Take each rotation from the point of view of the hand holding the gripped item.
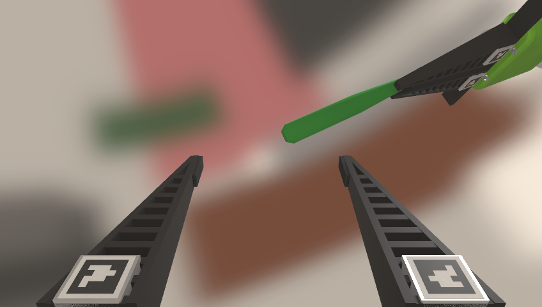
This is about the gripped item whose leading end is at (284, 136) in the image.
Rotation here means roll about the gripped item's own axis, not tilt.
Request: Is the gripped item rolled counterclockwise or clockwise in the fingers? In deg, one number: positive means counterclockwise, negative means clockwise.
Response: 18
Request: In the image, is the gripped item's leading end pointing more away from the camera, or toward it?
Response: Toward
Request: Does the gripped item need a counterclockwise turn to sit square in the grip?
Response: No
